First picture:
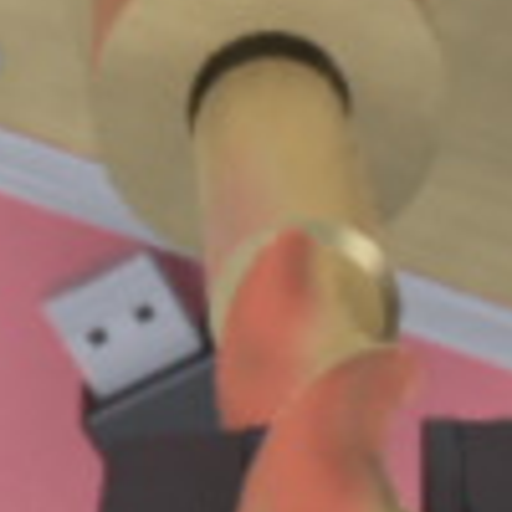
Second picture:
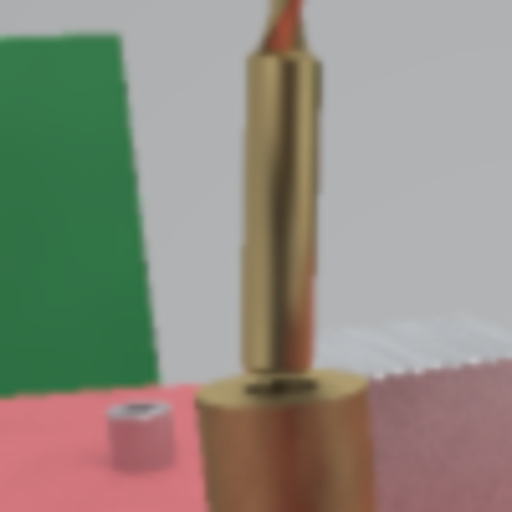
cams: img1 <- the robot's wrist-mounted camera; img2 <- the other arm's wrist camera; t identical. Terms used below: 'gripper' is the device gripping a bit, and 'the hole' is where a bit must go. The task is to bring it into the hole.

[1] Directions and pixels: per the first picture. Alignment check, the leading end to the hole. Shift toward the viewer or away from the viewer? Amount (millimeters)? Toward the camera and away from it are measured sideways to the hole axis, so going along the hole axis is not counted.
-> 0.7 mm toward
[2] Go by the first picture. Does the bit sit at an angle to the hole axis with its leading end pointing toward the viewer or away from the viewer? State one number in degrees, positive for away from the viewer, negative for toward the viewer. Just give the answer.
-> +8
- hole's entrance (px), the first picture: [269, 108]
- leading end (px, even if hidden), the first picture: [270, 130]
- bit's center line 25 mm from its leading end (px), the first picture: [291, 237]
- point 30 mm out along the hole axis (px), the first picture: [295, 315]
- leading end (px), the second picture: [276, 373]
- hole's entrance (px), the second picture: [281, 387]
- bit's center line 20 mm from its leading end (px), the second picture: [280, 214]
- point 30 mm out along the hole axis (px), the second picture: [259, 149]
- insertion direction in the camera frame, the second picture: [0.04, 0.95, 0.32]
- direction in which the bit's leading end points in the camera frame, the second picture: [-0.06, 0.98, 0.21]
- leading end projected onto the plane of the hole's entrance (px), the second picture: [277, 388]
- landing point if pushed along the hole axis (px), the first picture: [268, 118]
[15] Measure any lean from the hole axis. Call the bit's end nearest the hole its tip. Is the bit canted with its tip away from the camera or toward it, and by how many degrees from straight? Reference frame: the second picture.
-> Tip toward the camera, 5°
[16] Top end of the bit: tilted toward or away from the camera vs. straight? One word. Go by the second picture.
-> away
